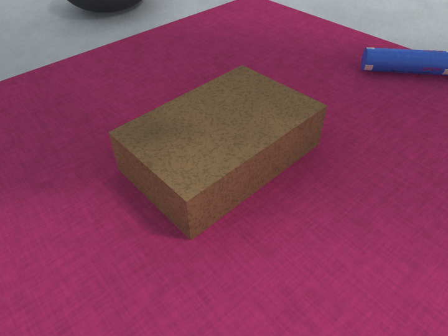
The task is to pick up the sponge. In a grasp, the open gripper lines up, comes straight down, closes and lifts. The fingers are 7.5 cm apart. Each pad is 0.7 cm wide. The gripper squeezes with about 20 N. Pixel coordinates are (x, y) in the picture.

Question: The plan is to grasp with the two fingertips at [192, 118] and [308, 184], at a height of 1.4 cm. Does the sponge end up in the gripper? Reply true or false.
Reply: false
